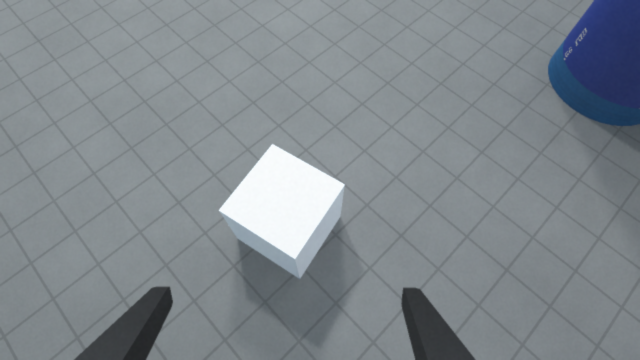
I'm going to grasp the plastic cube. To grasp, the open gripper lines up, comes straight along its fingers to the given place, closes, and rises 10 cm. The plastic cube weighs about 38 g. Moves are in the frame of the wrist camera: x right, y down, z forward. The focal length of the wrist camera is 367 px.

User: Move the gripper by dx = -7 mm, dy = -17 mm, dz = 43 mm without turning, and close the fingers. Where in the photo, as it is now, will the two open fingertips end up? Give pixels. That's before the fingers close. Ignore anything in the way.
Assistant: (196, 221) and (361, 221)

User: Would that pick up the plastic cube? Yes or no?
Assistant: Yes

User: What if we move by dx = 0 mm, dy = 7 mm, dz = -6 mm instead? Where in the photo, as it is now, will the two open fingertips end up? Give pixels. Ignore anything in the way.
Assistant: (163, 324) and (406, 325)

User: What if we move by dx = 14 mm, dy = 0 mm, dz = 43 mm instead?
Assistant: (247, 261) and (412, 262)

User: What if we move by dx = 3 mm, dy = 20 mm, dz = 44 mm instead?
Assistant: (222, 308) and (386, 309)

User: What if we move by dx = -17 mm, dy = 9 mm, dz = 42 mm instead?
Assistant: (171, 283) and (337, 284)

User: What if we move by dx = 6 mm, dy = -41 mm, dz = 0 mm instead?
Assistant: (192, 155) and (423, 156)
